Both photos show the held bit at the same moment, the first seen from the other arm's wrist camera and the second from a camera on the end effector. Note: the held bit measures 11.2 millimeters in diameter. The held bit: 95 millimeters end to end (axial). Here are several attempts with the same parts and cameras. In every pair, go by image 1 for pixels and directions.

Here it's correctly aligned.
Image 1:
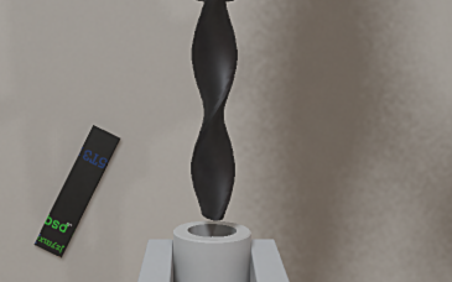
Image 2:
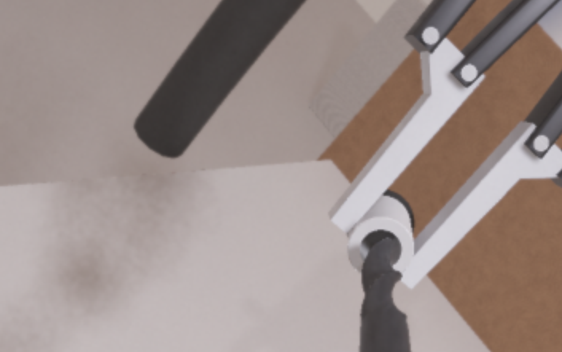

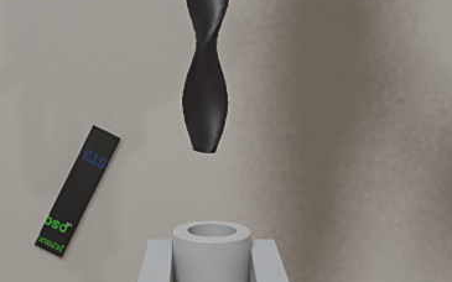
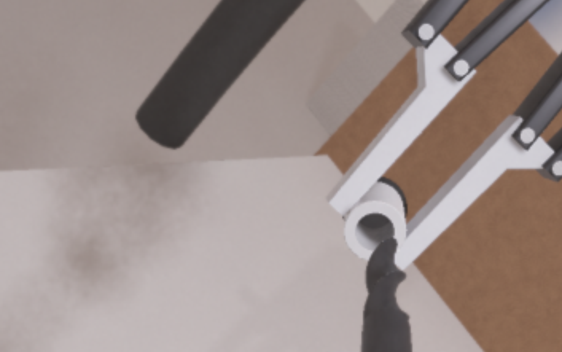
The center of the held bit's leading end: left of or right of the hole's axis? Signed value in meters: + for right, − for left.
-0.0023

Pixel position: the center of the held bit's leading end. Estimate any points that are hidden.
(204, 150)

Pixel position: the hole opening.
(212, 230)

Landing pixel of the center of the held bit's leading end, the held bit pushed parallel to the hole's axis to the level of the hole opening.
(203, 232)

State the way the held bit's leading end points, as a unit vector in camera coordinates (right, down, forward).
[-0.02, 0.99, 0.17]

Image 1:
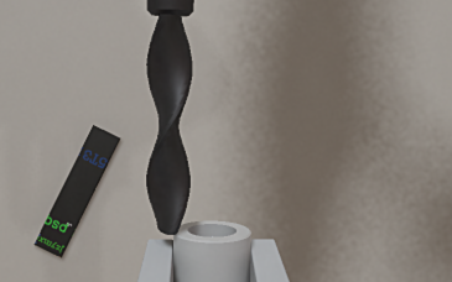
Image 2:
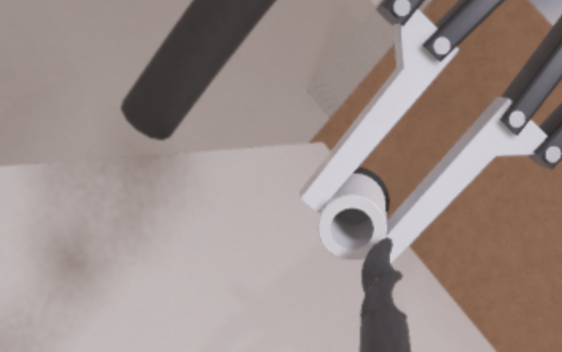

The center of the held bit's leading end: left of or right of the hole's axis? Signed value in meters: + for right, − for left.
-0.0112

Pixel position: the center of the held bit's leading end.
(167, 228)

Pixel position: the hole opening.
(212, 230)

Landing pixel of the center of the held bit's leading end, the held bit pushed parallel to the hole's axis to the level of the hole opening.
(167, 229)

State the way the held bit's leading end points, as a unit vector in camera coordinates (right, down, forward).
[-0.02, 0.98, 0.20]

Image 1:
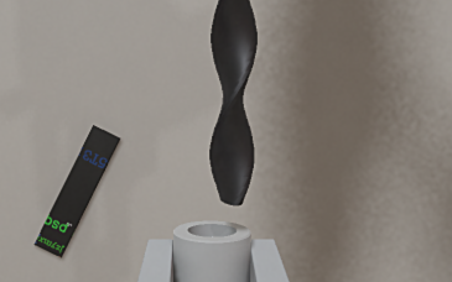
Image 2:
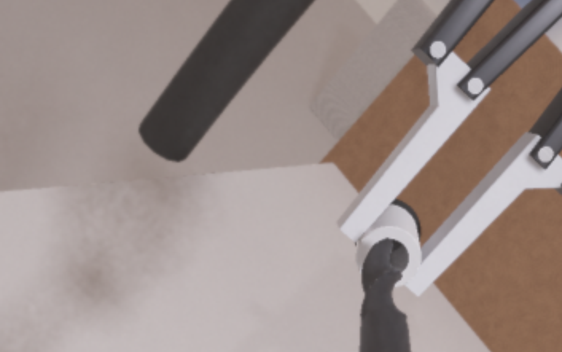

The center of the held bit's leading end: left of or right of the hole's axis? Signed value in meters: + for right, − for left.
0.0046

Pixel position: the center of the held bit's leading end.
(231, 200)

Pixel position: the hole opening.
(212, 230)

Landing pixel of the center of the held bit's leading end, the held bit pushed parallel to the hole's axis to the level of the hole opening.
(230, 231)

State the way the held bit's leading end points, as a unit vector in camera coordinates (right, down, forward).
[-0.01, 0.98, 0.18]
